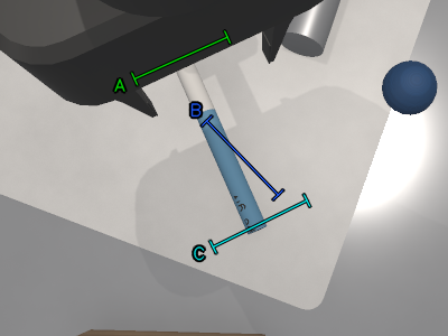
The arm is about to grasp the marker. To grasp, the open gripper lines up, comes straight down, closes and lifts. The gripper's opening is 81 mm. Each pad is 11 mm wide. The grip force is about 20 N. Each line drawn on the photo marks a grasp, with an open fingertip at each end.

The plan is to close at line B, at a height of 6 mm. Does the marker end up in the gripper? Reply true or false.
false
